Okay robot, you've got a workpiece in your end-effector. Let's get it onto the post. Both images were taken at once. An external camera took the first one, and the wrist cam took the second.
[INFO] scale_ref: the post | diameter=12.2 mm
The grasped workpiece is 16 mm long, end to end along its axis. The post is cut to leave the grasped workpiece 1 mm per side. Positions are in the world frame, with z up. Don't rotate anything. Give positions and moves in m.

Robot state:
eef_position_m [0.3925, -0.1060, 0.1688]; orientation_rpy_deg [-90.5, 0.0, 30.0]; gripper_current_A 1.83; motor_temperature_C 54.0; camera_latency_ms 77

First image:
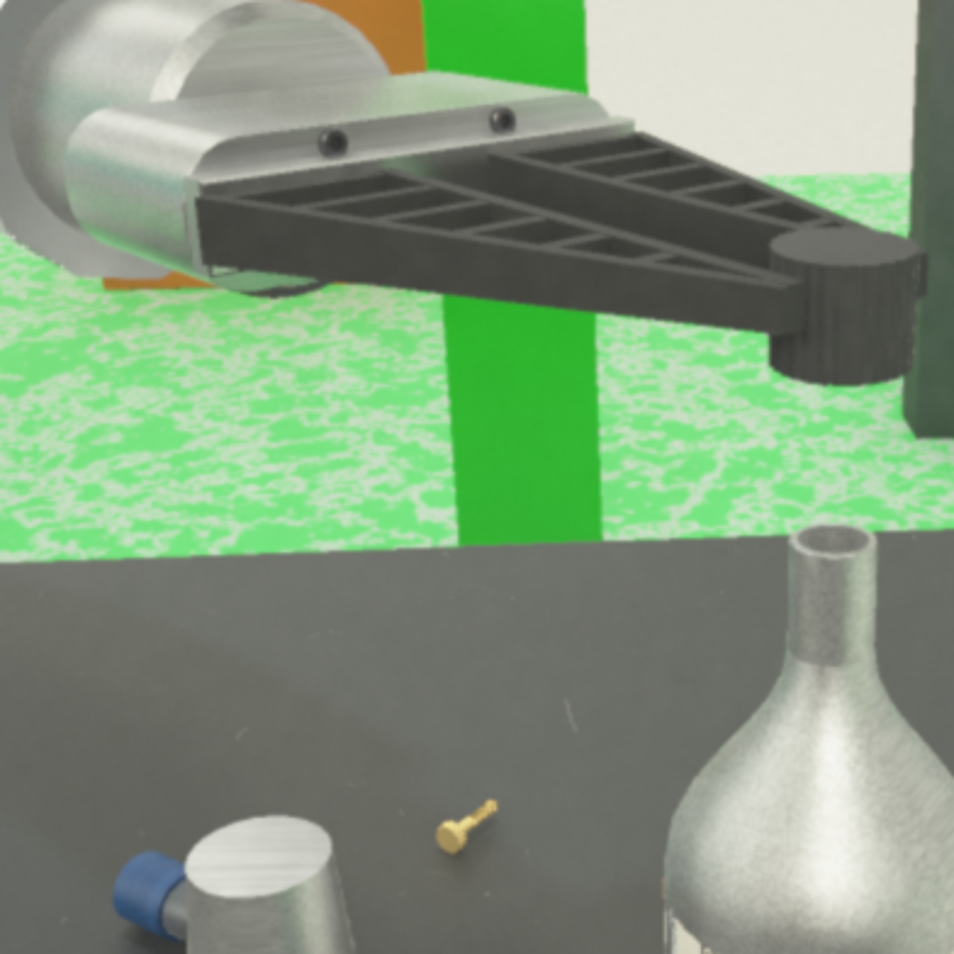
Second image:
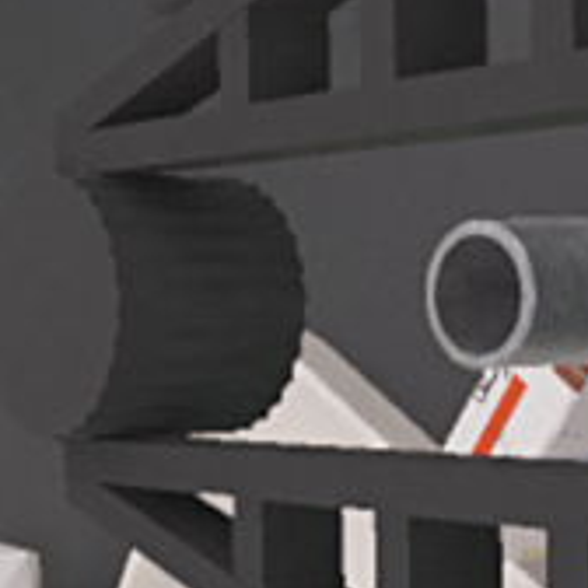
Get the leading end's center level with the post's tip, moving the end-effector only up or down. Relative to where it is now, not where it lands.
[0.0000, 0.0000, -0.0253]
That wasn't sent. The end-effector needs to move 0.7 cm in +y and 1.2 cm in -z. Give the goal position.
[0.3925, -0.0990, 0.1568]
